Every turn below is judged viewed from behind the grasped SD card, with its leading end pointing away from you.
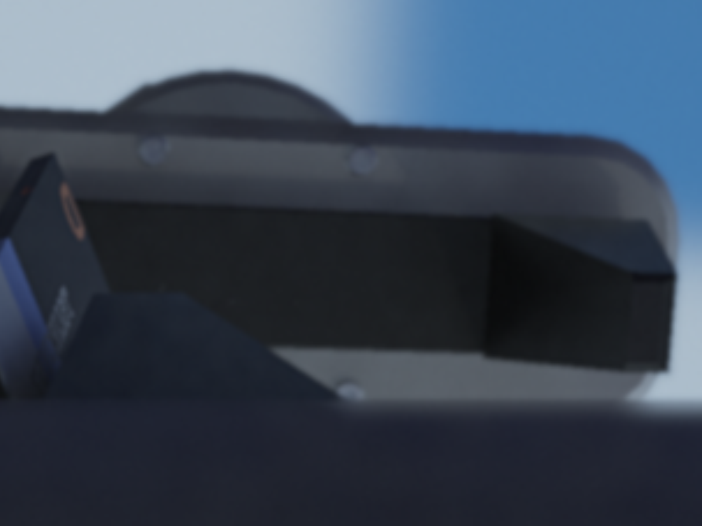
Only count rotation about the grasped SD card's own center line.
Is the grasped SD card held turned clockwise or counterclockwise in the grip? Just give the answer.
Counterclockwise
